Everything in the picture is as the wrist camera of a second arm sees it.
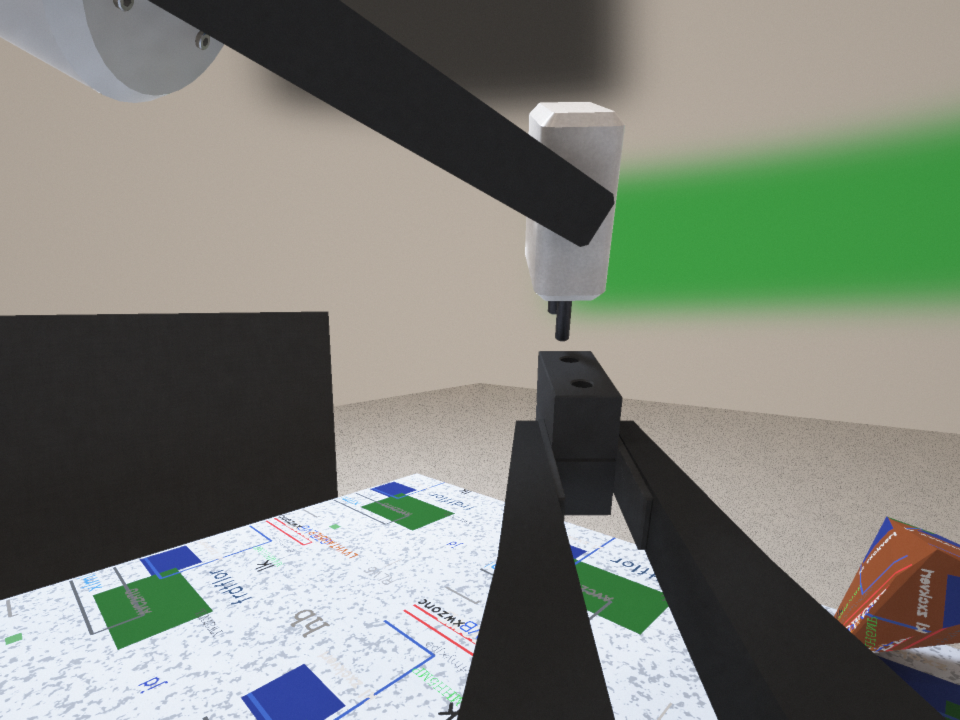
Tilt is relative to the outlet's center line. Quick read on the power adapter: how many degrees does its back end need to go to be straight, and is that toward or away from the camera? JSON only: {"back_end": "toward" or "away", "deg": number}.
{"back_end": "away", "deg": 12}
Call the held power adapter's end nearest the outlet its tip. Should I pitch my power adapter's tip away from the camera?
No.
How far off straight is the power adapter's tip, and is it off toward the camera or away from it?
12°, away from the camera
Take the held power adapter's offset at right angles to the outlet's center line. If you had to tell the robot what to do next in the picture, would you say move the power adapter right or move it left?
I'd say move it right.
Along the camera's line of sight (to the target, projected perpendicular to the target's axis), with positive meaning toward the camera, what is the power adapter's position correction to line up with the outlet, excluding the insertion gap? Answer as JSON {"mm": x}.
{"mm": 28.2}
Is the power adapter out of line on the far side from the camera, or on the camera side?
On the far side from the camera, 28.2 mm.
